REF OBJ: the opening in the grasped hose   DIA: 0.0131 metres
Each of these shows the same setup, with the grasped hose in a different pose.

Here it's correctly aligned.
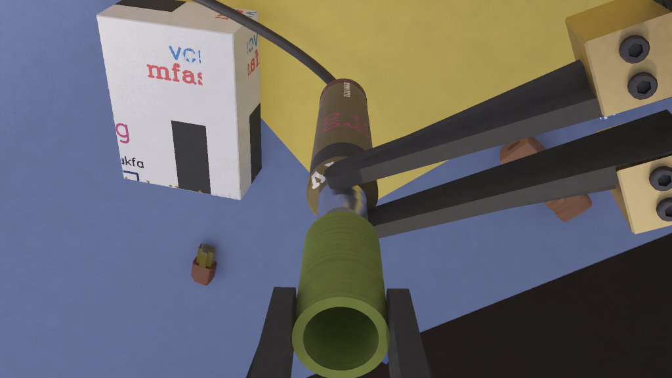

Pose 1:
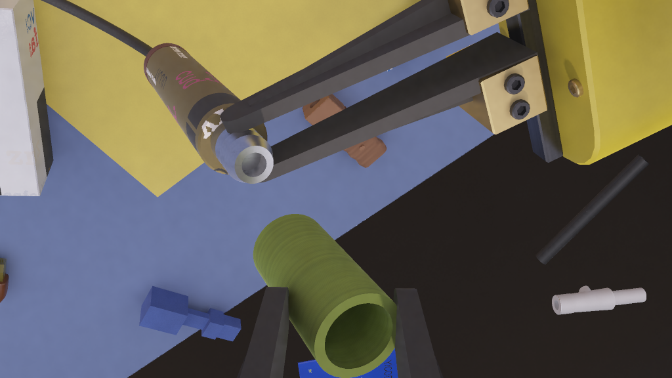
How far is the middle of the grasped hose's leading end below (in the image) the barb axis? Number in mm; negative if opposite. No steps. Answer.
11.6

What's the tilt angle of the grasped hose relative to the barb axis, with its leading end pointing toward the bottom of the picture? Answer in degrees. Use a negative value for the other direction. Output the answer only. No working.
0.6
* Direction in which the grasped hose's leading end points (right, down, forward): [-0.40, -0.35, 0.85]

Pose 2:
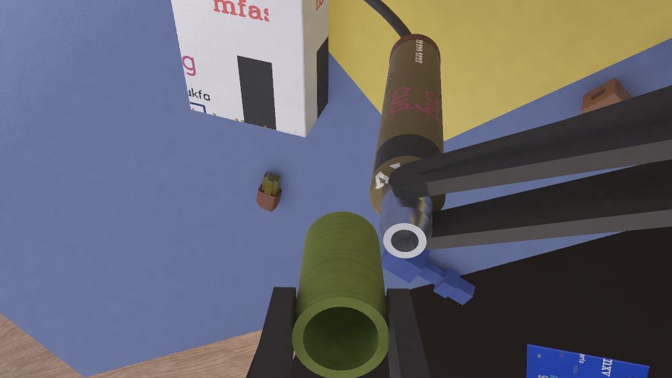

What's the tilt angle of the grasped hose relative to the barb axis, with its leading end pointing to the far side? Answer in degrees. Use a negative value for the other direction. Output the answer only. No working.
10.0
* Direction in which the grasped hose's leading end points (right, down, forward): [0.01, -0.37, 0.93]

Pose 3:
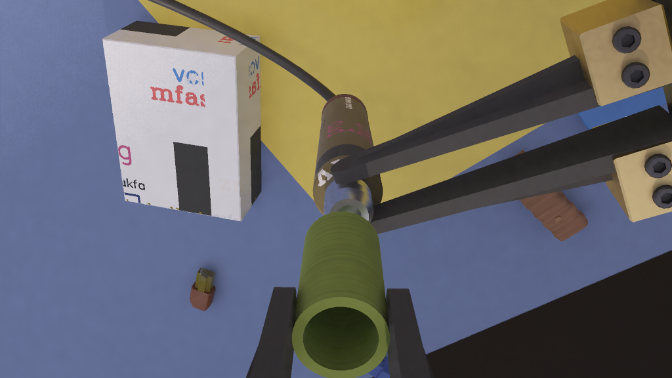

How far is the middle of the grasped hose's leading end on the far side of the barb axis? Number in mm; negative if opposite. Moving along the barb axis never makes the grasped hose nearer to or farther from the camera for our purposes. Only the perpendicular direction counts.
1.0

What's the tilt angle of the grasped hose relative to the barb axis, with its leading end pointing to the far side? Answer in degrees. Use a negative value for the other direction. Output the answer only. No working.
-3.6
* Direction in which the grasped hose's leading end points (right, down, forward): [0.01, -0.37, 0.93]

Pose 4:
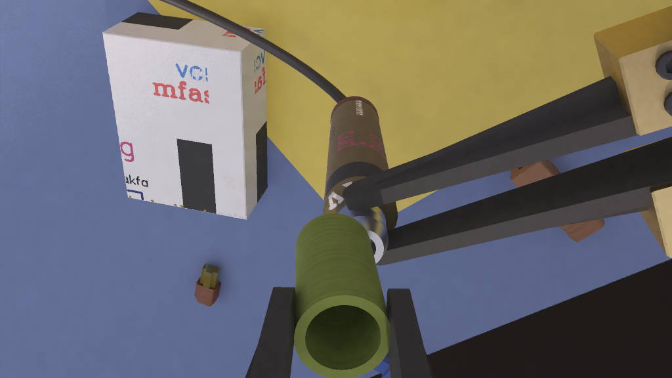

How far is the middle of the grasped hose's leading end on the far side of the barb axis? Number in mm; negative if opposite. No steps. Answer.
-1.7

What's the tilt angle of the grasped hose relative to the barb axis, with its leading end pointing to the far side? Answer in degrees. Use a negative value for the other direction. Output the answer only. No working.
-0.5
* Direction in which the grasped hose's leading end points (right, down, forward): [-0.05, -0.35, 0.94]

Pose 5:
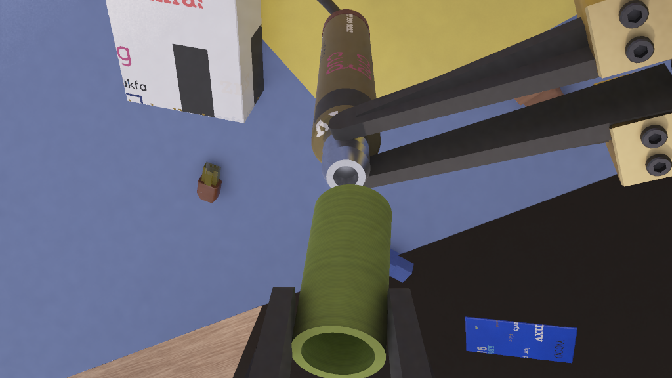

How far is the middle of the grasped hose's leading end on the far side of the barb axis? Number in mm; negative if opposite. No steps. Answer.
-4.0

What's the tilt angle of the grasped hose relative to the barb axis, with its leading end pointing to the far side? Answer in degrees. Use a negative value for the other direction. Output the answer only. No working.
-11.8
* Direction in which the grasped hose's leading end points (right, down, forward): [0.09, -0.67, 0.73]

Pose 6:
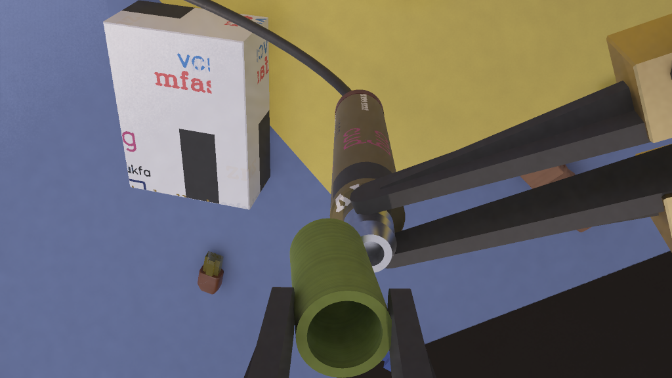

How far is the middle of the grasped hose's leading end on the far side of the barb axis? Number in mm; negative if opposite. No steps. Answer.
-1.2

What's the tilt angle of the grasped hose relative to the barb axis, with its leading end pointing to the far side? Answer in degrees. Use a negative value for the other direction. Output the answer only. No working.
4.2
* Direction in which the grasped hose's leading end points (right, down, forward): [-0.10, -0.30, 0.95]

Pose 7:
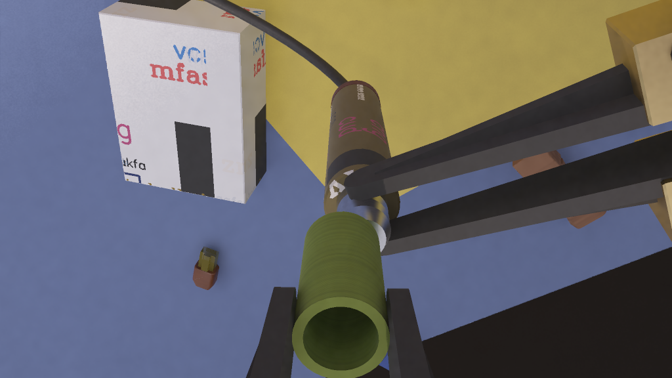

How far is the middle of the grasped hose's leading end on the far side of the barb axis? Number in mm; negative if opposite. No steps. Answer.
1.2

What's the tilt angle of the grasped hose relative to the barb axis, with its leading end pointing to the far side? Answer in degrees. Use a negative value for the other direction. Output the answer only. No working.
0.0
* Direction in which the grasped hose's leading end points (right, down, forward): [0.01, -0.37, 0.93]
